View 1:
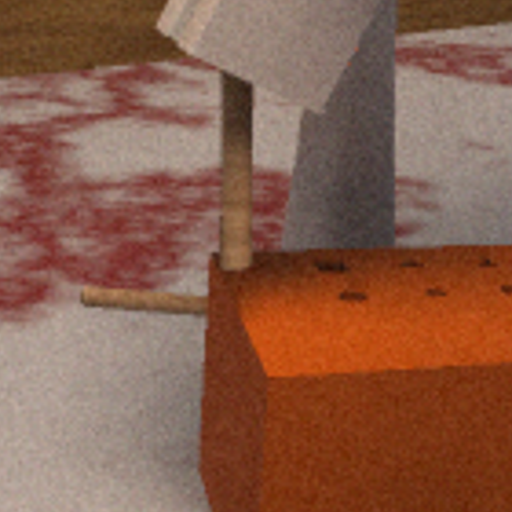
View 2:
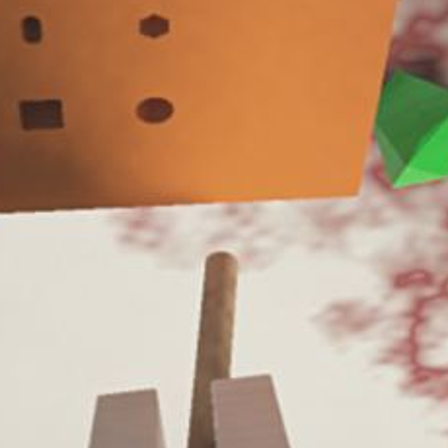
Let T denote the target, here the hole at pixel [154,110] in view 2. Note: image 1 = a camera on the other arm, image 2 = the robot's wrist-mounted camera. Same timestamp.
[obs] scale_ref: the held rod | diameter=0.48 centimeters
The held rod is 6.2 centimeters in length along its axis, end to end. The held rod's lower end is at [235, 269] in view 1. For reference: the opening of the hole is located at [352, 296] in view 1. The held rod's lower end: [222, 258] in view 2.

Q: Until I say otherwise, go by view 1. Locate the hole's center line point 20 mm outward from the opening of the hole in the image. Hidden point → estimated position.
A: [361, 183]

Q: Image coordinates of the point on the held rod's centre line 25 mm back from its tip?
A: [237, 110]

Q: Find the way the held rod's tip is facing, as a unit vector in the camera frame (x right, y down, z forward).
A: [-0.03, 1.00, 0.07]

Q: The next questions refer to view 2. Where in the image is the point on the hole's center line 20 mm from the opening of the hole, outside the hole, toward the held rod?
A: [163, 228]

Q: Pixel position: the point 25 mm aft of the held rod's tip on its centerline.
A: [208, 416]

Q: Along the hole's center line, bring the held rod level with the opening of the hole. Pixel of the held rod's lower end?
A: [216, 210]

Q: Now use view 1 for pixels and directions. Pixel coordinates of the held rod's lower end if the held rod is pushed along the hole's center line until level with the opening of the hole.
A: [232, 322]

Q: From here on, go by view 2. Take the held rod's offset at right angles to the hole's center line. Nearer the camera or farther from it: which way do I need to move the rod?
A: Nearer the camera.

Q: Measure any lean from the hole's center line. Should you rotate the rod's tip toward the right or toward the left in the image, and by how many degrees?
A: Toward the left, 9°

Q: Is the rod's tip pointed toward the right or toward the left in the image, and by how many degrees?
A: Toward the right, 9°

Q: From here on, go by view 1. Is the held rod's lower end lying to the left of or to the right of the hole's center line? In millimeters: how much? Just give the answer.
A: left, 19.1 mm

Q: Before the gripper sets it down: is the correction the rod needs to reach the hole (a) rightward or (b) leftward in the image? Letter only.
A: a
